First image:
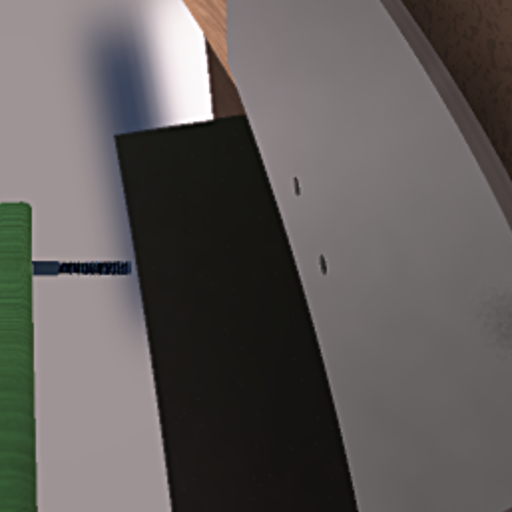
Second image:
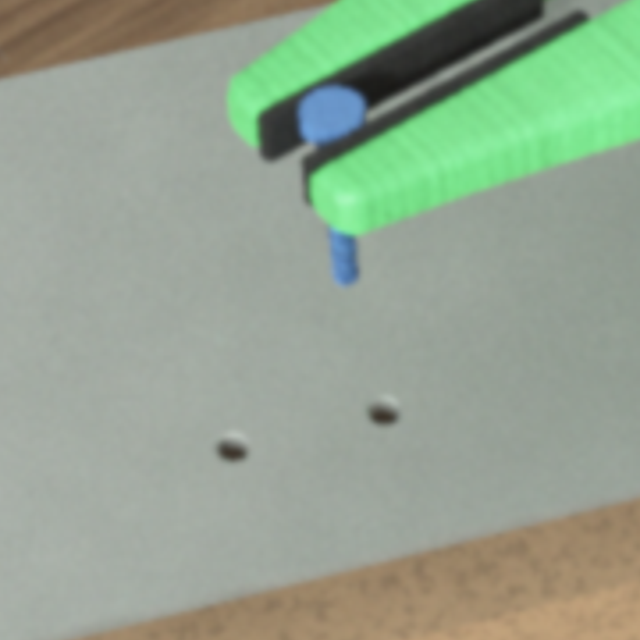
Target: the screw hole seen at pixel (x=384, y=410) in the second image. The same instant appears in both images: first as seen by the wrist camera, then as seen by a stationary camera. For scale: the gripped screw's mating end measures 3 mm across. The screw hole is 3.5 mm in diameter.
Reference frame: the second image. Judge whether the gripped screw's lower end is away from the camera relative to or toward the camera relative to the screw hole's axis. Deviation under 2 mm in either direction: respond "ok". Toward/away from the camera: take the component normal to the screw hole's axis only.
toward
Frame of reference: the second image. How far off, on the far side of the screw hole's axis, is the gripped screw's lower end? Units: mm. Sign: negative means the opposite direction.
-5.9
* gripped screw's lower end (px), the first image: (130, 268)
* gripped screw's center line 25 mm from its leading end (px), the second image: (333, 119)
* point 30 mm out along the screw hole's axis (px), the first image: (170, 291)
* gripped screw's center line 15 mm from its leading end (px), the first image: (54, 268)
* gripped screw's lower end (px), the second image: (346, 276)
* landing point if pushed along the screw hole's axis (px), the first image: (309, 238)
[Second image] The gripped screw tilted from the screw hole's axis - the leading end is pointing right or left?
right
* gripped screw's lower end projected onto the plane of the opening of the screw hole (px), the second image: (327, 445)
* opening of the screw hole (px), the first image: (323, 265)
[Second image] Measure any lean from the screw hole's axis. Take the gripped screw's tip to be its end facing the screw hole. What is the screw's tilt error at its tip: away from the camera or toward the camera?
The tip is off by 9° toward the camera.
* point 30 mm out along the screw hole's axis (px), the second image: (402, 273)
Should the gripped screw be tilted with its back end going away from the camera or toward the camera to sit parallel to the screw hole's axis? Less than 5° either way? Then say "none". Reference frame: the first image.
away
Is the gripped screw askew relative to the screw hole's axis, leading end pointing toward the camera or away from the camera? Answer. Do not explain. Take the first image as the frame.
away
